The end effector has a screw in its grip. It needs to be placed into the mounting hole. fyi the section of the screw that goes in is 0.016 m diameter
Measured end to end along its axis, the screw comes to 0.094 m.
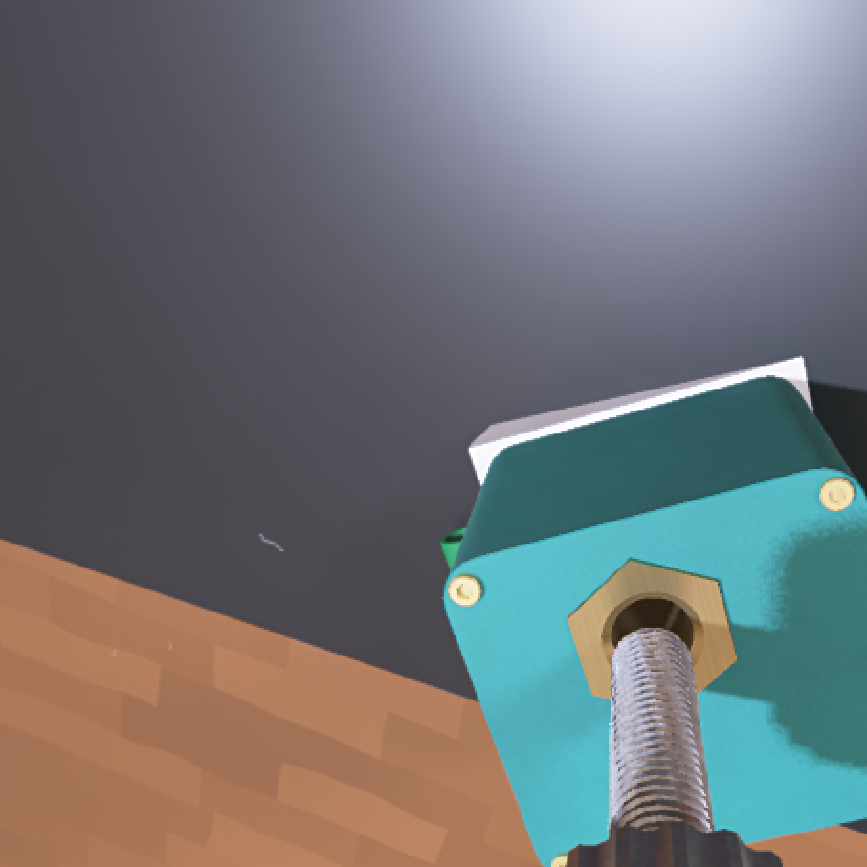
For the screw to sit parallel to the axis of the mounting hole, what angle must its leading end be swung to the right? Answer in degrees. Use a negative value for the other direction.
0

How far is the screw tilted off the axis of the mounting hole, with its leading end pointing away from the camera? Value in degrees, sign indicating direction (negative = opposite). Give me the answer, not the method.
0

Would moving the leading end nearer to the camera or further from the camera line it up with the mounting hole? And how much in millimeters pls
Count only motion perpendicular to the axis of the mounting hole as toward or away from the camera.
2.2 mm nearer

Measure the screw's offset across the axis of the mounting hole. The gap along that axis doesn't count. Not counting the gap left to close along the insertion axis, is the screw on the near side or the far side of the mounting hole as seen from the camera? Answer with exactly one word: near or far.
far
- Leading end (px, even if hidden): (651, 662)
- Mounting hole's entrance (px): (653, 639)
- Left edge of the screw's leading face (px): (614, 664)
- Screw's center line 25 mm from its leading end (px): (655, 727)
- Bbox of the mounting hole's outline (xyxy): [611, 602, 694, 676]
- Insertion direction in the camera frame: [0.02, -0.43, 0.90]
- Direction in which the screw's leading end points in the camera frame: [0.02, -0.43, 0.90]
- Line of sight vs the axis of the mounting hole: 26°

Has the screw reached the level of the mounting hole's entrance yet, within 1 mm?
No
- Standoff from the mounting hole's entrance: 5.5 mm
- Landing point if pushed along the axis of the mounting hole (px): (650, 650)
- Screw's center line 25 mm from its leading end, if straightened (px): (655, 727)
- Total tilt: 0°
